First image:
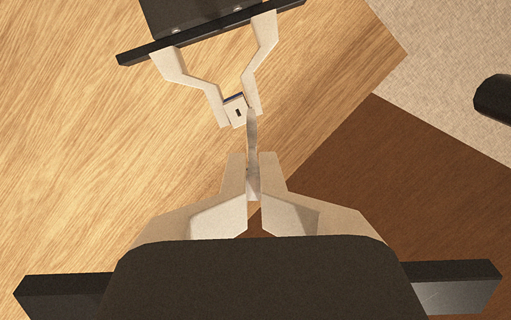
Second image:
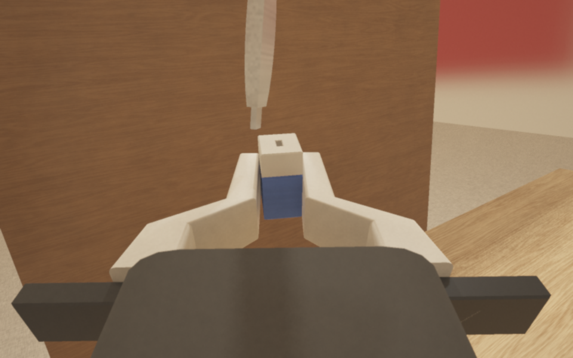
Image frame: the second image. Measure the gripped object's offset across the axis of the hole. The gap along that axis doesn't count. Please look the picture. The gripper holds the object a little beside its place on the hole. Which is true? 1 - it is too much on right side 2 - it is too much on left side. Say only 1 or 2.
2

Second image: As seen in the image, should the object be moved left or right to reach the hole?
Right

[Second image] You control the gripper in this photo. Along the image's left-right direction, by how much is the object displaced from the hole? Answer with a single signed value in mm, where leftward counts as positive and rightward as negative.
+7 mm

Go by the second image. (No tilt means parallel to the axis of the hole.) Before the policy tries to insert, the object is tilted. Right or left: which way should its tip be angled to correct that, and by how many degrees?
Right, 6 degrees

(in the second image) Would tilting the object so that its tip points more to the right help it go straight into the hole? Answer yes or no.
yes

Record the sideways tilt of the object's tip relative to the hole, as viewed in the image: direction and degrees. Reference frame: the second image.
Left, 6°

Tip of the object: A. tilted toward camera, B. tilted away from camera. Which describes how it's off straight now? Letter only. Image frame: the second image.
A

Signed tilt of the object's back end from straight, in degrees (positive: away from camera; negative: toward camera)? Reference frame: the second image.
+12°
